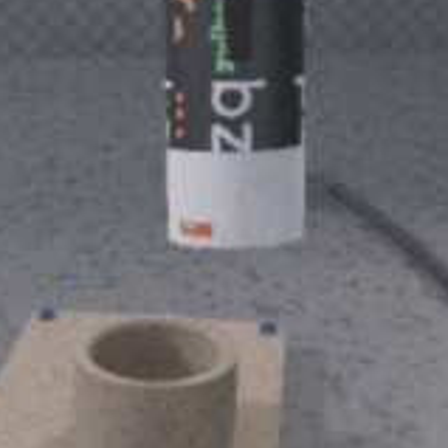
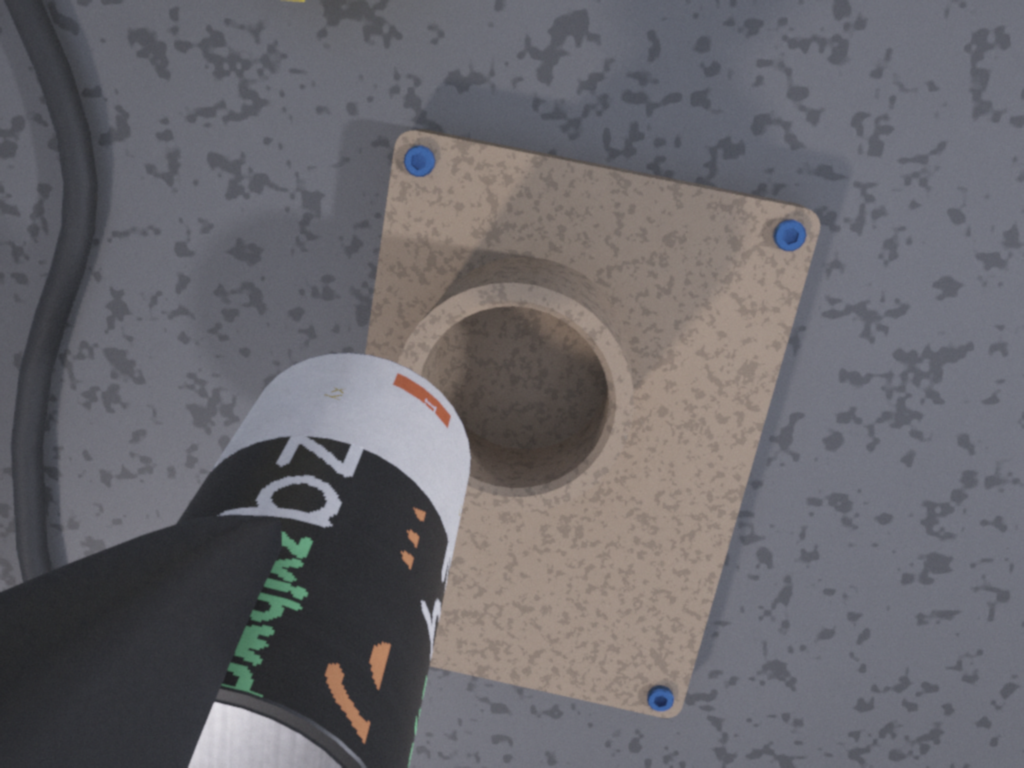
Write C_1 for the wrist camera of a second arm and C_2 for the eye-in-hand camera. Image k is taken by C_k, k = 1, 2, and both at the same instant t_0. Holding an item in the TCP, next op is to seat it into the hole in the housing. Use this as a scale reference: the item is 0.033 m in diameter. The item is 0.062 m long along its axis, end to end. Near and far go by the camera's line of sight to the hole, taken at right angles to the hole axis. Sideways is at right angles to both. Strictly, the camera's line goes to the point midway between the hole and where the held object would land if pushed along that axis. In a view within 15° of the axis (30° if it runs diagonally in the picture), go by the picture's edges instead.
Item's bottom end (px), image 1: (235, 236)
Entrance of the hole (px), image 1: (155, 348)
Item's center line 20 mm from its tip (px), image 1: (235, 155)
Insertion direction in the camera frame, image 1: [0.00, 0.89, 0.45]
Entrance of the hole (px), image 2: (512, 402)
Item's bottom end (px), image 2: (359, 451)
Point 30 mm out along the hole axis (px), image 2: (491, 466)
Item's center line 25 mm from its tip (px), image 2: (315, 560)
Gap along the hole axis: 31.3 mm
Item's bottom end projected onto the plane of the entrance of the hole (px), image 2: (404, 387)
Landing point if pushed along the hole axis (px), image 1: (230, 350)

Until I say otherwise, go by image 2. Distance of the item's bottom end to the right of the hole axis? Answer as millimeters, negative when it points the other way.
-18.3

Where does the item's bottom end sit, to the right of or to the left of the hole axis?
Left

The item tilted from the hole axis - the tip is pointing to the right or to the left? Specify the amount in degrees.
6° left

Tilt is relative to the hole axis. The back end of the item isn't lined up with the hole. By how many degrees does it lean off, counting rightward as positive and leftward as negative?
+6°

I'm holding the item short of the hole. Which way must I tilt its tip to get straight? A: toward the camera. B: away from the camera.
B

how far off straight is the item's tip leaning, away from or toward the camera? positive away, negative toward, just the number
-9°

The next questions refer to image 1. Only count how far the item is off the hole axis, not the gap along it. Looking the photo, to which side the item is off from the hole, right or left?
Right

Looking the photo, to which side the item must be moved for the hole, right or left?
Left
